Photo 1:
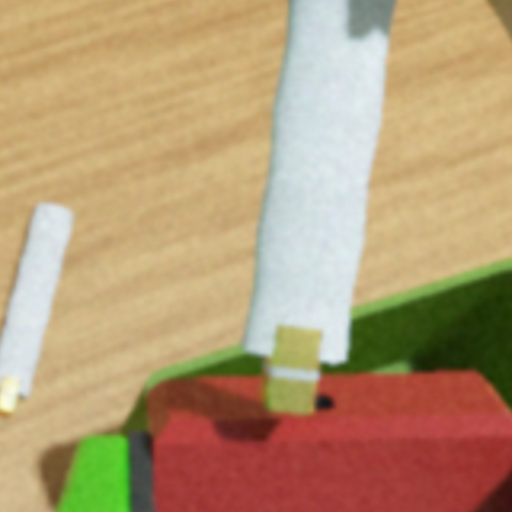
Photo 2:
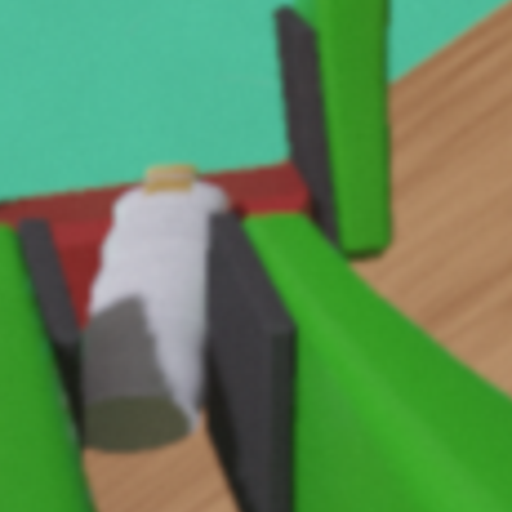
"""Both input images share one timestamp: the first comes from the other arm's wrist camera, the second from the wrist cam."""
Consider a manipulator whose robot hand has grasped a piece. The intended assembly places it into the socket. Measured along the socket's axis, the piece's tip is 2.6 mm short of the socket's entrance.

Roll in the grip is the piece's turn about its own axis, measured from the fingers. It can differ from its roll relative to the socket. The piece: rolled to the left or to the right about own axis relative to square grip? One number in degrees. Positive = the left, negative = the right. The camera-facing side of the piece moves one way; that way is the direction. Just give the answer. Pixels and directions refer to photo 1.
-6.9
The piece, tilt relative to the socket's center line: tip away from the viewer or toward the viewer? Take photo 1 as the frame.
Toward
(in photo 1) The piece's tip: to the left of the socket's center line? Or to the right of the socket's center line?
Left
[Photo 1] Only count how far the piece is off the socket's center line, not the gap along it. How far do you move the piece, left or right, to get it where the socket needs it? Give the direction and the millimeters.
2.0 mm right
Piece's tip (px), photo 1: (285, 406)
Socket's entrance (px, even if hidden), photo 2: (151, 291)
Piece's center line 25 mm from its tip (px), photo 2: (157, 280)
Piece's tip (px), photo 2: (175, 190)
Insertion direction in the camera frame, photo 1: [0.00, 0.97, 0.23]
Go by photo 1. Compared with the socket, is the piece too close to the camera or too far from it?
Too close
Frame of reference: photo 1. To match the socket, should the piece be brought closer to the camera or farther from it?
Farther
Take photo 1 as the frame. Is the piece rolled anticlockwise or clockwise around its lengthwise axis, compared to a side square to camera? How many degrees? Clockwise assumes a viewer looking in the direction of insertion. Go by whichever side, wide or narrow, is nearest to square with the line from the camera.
Unclear from this view: probably between 8.0° clockwise and 22.0° anticlockwise. A closer look or another angle would help.
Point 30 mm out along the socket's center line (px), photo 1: (310, 95)
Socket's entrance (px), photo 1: (306, 402)
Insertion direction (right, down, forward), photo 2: [0.03, -0.12, 0.99]
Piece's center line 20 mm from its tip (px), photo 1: (315, 191)
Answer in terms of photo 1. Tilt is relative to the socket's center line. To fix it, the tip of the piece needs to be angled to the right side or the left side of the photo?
It needs to be angled to the right side.
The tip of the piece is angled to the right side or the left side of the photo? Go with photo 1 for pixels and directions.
It is angled to the left side.
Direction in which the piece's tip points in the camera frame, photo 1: [-0.13, 0.98, 0.16]
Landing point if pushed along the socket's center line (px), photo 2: (173, 184)
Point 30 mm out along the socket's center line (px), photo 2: (175, 389)
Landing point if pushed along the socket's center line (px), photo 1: (285, 433)
